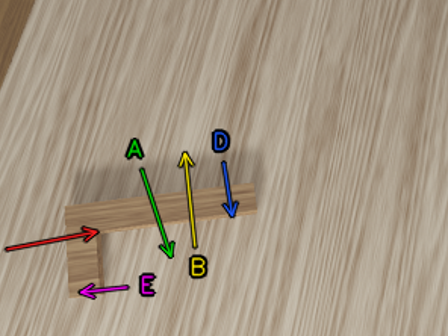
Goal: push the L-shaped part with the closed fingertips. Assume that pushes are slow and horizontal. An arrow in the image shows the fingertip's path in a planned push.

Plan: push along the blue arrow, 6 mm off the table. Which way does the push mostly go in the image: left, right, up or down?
down

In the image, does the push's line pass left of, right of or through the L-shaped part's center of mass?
Right of it

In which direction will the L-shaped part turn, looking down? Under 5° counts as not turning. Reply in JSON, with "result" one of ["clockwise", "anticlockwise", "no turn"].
{"result": "clockwise"}
